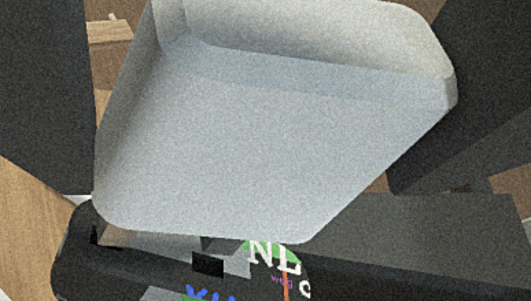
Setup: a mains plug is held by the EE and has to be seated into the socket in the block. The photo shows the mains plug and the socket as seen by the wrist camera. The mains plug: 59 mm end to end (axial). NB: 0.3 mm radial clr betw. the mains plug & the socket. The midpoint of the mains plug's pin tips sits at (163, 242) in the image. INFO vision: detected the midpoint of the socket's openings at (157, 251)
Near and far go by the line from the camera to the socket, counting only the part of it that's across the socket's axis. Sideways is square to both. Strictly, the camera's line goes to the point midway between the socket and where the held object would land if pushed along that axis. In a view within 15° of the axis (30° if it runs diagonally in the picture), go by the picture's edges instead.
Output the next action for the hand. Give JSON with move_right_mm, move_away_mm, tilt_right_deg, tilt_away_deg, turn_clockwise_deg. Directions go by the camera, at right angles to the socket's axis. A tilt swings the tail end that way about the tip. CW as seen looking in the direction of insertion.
{"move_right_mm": -0.1, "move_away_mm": 0.0, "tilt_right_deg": -1, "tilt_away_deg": 0, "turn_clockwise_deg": 12}
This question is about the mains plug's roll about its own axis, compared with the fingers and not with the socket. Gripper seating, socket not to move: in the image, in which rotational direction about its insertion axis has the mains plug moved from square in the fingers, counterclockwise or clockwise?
Counterclockwise
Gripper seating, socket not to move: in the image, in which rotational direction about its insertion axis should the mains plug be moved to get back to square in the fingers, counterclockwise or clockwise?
Clockwise
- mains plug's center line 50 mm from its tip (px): (280, 73)
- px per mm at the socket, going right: 4.9
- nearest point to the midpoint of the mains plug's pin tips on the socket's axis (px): (163, 242)
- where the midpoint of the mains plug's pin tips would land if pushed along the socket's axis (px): (157, 251)
